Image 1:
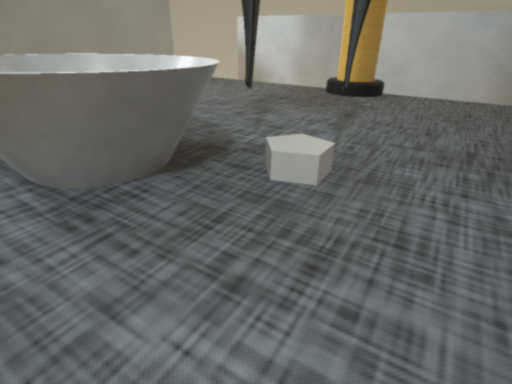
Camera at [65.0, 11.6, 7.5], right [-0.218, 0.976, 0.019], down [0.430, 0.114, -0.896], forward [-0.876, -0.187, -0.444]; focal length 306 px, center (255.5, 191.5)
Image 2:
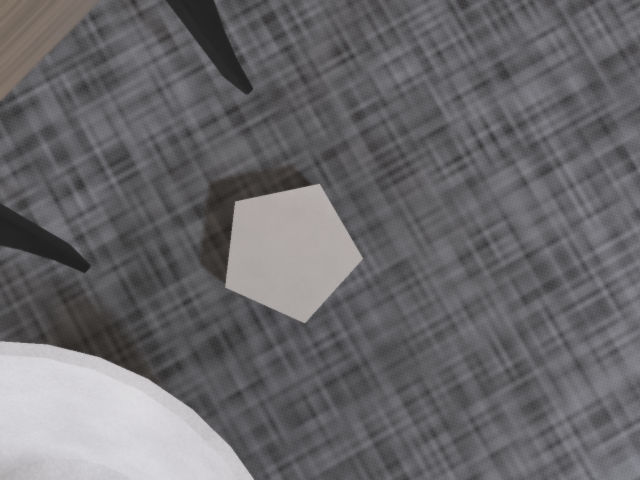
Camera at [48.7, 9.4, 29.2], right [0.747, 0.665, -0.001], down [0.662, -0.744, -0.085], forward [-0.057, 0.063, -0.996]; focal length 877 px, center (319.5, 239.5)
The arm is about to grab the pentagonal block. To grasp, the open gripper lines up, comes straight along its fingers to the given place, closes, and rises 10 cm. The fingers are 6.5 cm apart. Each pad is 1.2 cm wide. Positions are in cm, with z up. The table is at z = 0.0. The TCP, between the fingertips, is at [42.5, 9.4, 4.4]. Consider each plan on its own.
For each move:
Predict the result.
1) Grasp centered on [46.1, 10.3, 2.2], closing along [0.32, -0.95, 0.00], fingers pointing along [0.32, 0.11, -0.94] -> The fingers miss it, and close on air.
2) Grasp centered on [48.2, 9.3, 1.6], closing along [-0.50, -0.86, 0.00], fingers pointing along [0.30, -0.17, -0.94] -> It slips out as the fingers close.
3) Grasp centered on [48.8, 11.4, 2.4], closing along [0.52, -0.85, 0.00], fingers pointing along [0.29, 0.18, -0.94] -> The fingers miss it, and close on air.
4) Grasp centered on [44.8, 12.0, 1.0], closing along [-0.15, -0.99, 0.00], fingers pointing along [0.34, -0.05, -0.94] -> A finger catches its edge, and pushes it aside.
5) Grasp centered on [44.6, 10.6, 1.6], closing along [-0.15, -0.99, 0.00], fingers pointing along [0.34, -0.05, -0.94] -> It slips out as the fingers close.
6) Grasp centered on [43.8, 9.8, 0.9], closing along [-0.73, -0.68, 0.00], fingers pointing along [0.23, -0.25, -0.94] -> A finger hits the pentagonal block on the way in.
